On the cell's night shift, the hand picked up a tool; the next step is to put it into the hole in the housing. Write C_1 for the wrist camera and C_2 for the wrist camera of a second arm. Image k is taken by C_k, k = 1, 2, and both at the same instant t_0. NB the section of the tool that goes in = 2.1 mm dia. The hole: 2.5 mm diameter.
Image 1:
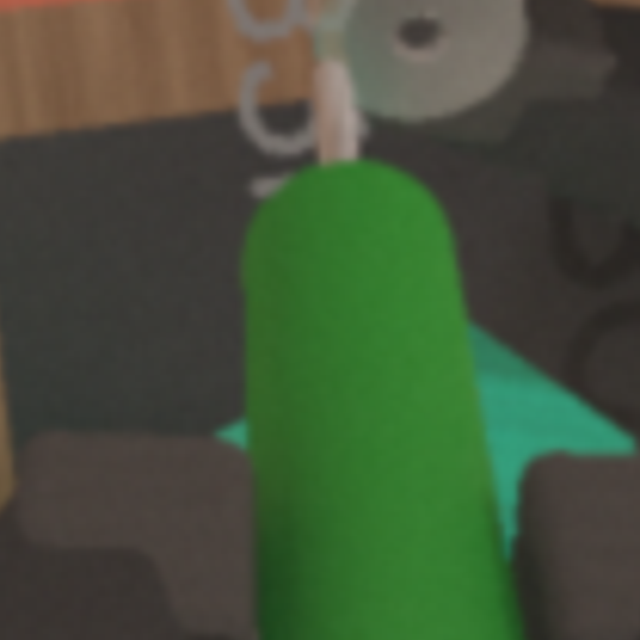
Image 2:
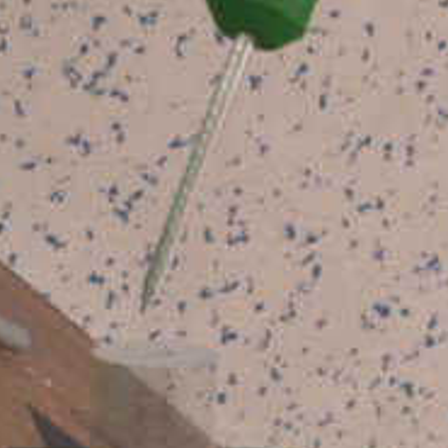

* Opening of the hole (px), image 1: [419, 38]
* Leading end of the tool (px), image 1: [328, 60]
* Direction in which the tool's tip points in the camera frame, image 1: [0.01, -0.47, 0.88]
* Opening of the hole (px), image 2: [156, 353]
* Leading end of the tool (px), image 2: [141, 314]
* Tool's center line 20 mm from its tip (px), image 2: [213, 124]
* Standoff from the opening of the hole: 2.8 mm
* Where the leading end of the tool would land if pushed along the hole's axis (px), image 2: [140, 341]
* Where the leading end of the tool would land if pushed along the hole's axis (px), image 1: [326, 30]
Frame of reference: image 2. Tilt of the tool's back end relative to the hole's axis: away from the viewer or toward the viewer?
Away
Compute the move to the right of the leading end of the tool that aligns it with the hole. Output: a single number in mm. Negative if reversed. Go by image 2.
1.7
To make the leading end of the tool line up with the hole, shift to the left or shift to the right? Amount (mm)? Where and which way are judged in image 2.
Right, 1.7 mm
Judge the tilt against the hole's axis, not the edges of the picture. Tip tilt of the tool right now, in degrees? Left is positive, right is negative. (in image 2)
+18°
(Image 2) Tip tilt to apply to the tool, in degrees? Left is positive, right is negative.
-18°
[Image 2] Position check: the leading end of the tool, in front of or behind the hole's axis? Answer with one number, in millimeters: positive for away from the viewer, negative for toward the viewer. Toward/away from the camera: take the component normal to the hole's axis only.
5.5
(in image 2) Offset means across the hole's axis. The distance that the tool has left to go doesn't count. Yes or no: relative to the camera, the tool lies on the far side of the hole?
Yes
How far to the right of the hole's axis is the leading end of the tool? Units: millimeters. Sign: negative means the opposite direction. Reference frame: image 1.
-5.6
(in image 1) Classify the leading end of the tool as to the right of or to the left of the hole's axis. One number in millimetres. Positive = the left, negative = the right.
5.6
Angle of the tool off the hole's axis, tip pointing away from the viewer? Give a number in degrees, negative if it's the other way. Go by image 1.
21
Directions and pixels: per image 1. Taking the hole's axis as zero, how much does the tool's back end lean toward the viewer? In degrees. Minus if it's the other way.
21
